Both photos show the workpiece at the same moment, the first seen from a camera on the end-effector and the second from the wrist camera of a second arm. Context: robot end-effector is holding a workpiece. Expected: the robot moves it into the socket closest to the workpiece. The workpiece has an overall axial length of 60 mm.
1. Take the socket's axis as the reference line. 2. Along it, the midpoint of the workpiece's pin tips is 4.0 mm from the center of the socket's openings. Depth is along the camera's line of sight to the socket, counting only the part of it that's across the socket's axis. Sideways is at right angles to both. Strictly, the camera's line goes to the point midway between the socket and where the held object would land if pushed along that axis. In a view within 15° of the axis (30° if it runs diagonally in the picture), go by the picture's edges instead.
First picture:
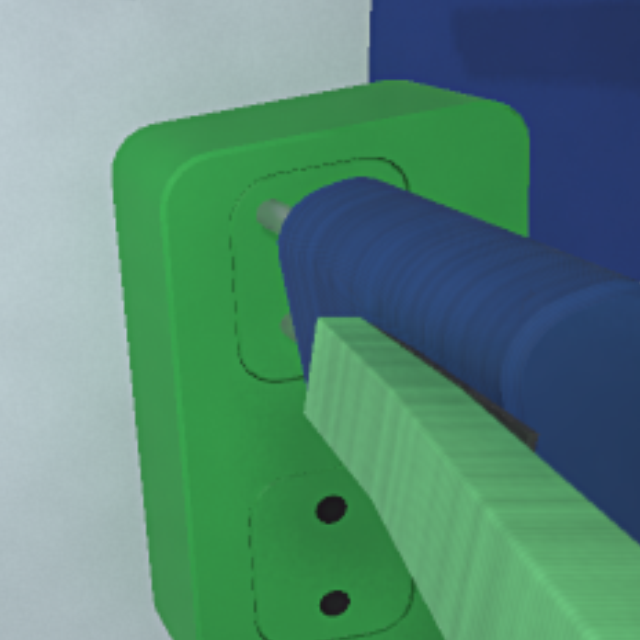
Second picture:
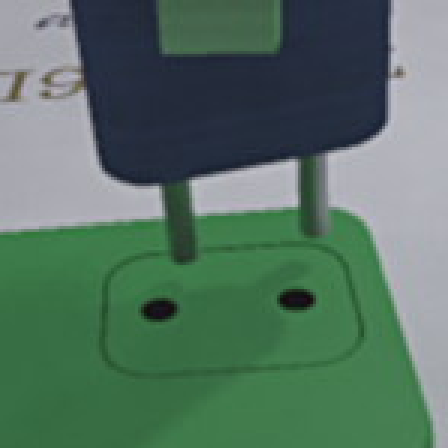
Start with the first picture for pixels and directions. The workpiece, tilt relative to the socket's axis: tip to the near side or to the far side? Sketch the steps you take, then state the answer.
Tip at (280, 268)
50 mm back along its center line: (530, 421)
If it were straight, that would be at (503, 416)
The difference has a component of 24.5 px to the far side
At about 8.08 px/mm, that's 24.5 / 8.08 = 3.0 mm
Its back end leans asin(3.0 / 50) = 3° that way, so its tip points to the near side
Answer: Near side

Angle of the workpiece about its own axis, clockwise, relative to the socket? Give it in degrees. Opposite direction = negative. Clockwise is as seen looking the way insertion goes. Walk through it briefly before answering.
Across its tip, its midline runs from (267, 273) to (293, 263)
Matched to the socket, that would run from (267, 271) to (293, 265)
So it's rolled about 9° counterclockwise
Answer: -9

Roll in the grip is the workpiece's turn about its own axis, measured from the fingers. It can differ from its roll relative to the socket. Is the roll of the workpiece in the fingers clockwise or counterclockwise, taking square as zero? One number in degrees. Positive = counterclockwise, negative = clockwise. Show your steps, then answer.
Across its tip, its midline runs from (267, 273) to (293, 263)
Square in the fingers, that would run from (267, 268) to (293, 267)
So it's rolled about 19° counterclockwise
Answer: 19

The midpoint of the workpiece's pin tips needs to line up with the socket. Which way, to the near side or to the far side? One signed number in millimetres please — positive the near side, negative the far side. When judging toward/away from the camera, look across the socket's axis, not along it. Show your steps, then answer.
The first picture: tip at (280, 268), socket at (322, 273)
The second picture: tip at (249, 244), socket at (227, 304)
Let g be the gap along the axis, d the offset away from the first picture's camera, and s the offset downward in the first picture
s ≈ 2.7 mm
In the first picture it looks -5.2 mm out along the axis: 0.55 g + 0.83 d - 0.01 s = -5.2
In the second picture it looks 8.4 mm out along the axis: 0.79 g - 0.46 d + 0.4 s = 8.4
Solving: g = 4.1 mm, d = -8.9 mm
Answer: -8.9
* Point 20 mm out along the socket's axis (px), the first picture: (396, 319)
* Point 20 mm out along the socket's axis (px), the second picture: (219, 181)
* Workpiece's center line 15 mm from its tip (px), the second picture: (242, 157)
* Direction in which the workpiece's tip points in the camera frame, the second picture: [0.13, 0.79, 0.60]
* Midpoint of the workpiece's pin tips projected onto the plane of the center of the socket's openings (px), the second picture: (250, 267)
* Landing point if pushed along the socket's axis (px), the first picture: (268, 260)
